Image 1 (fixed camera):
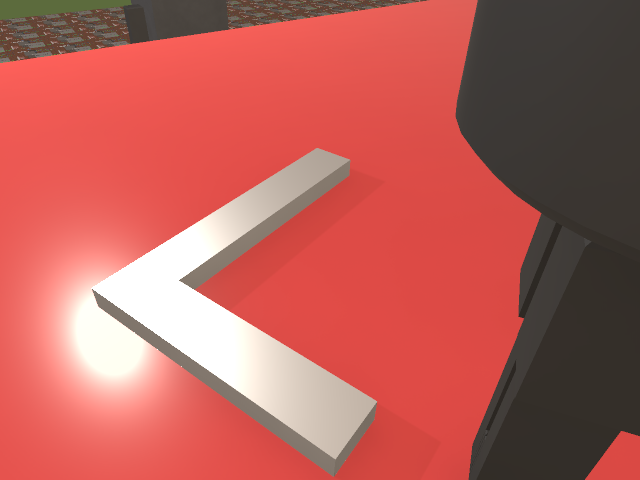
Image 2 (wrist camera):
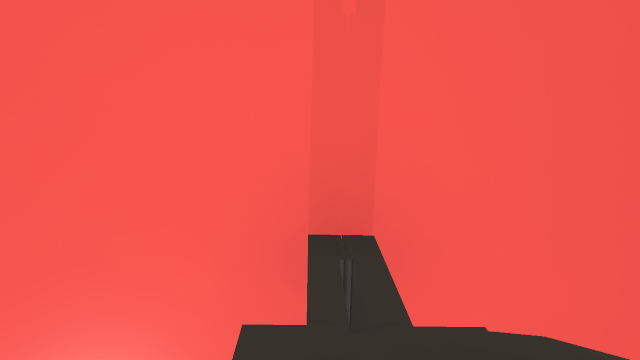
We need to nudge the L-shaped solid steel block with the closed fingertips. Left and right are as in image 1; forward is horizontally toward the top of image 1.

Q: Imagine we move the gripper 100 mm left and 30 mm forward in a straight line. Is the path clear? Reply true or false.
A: false
